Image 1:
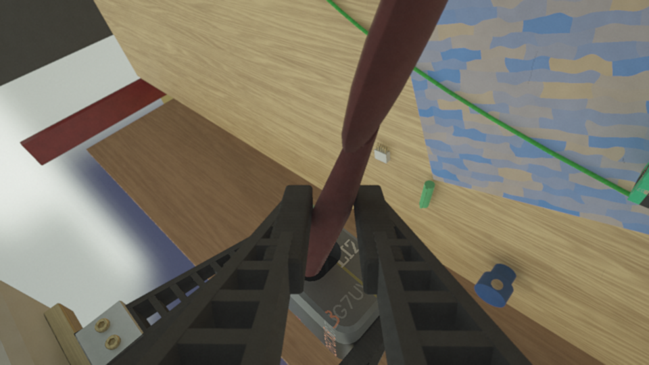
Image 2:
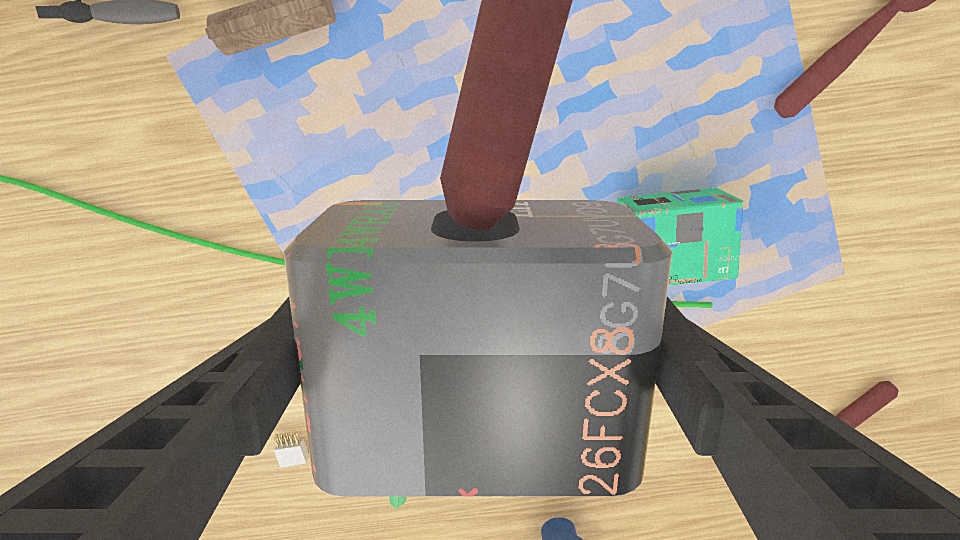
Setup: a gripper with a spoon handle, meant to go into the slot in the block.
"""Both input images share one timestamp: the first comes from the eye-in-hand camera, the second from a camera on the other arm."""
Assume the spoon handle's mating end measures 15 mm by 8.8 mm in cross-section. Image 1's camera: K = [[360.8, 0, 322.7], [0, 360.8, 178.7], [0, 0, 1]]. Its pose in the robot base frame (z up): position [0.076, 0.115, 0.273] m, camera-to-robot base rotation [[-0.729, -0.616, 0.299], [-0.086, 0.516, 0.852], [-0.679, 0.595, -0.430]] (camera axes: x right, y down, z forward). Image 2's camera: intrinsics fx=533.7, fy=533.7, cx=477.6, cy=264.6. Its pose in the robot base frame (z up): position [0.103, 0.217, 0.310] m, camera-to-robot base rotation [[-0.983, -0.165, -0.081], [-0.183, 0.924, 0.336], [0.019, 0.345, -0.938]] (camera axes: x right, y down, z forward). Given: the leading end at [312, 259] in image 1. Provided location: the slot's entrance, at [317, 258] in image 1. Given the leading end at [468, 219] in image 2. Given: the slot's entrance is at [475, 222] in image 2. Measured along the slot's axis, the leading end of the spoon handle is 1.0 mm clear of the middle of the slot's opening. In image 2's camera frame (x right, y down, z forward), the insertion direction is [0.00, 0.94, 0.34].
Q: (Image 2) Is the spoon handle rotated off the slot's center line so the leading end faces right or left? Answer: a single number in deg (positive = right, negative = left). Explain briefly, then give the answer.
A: Leading end at [468, 219]
20 mm back along its center line: [506, 71]
If it were straight, that would be at [467, 65]
The difference has a component of 39.1 px right
At about 7.88 px/mm, that's 39.1 / 7.88 = 5.0 mm
Its back end leans asin(5.0 / 20) = 14° that way, so its leading end points left
Answer: -14
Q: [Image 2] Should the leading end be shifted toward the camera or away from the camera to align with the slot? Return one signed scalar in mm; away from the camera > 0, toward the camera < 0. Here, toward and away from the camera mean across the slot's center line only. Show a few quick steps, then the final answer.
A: Image 2: leading end at [468, 219], slot at [475, 222]
Image 1: leading end at [312, 259], slot at [317, 258]
Let g be the gap along the axis, d the offset away from image 2's camera, and s the offset to the right in image 2
s ≈ -0.9 mm
In image 2 it looks 0.4 mm out along the axis: 0.97 g + 0.26 d = 0.4
In image 1 it looks -2.0 mm across the axis (right is positive): 0.77 d + 0.64 s = -2.0
Solving: g = 0.9 mm, d = -1.8 mm
Answer: +1.8
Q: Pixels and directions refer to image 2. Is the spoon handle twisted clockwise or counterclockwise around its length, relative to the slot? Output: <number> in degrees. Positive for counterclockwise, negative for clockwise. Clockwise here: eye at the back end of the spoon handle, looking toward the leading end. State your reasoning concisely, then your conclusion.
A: Across its leading end, its midline runs from [450, 216] to [486, 222]
Matched to the slot, that would run from [450, 214] to [487, 223]
So it's rolled about 16° counterclockwise
Answer: +16
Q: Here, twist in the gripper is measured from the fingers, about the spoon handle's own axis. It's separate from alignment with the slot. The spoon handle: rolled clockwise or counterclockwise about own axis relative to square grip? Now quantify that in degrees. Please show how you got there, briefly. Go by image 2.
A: Across its leading end, its midline runs from [450, 216] to [486, 222]
Square in the fingers, that would run from [455, 219] to [482, 219]
So it's rolled about 28° clockwise
Answer: Clockwise, 28°
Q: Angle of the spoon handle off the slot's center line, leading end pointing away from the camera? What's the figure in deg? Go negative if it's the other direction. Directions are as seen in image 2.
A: -1
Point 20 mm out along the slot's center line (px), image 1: [314, 228]
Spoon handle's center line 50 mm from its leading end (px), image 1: [338, 194]
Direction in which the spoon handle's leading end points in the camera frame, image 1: [-0.15, 0.49, 0.86]
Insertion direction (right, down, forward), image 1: [0.04, 0.63, 0.78]
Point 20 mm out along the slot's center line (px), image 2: [475, 73]
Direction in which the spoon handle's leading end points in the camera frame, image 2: [-0.25, 0.92, 0.31]
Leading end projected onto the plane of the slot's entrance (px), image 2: [468, 226]
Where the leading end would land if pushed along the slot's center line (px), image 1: [312, 260]
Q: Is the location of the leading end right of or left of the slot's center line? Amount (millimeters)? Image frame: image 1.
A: Left, 2.0 mm
